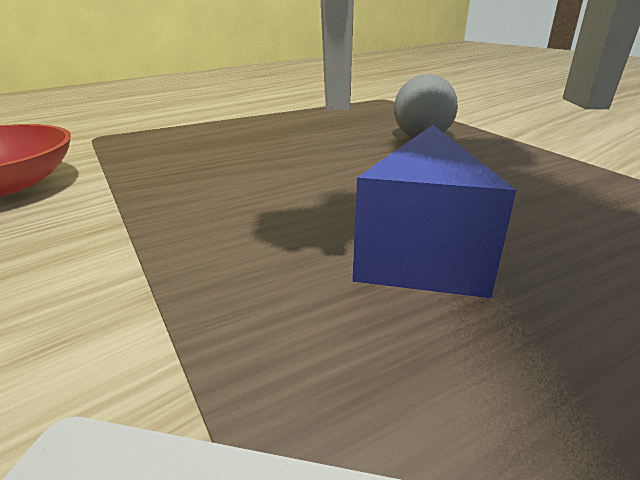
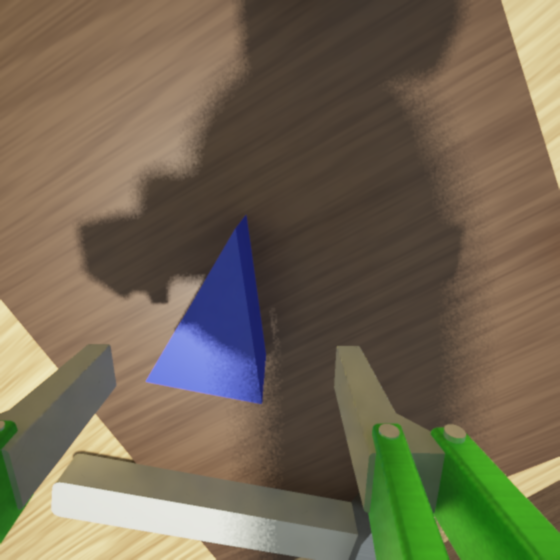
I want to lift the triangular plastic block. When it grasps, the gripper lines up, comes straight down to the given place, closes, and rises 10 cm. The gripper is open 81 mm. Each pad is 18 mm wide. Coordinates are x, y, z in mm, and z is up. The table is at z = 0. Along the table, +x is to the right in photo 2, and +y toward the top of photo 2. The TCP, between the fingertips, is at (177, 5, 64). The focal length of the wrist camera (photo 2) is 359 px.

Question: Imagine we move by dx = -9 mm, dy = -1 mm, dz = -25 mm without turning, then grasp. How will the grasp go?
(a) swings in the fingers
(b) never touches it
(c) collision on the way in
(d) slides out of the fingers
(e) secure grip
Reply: e

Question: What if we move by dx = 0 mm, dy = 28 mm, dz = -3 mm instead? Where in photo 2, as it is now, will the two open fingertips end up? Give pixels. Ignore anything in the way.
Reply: (106, 290) and (337, 291)

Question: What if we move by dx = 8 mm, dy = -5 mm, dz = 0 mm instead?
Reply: (137, 379) and (356, 380)

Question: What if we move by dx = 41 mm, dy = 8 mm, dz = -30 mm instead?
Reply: (234, 313) and (418, 315)

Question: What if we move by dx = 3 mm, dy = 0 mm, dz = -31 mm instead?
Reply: (152, 329) and (332, 330)

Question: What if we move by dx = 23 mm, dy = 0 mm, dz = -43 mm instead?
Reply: (202, 318) and (371, 320)

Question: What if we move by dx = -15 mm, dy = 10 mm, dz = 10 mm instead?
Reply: (51, 356) and (296, 358)

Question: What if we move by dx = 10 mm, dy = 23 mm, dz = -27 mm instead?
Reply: (158, 284) and (351, 285)
